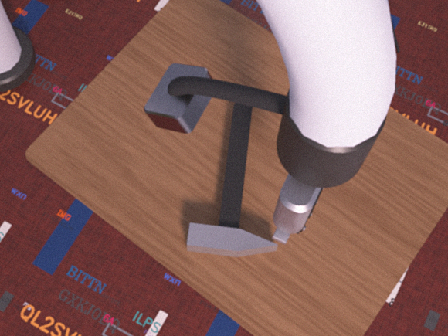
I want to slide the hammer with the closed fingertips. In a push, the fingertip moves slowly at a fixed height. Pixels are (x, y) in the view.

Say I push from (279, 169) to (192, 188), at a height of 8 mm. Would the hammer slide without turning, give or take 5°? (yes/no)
no
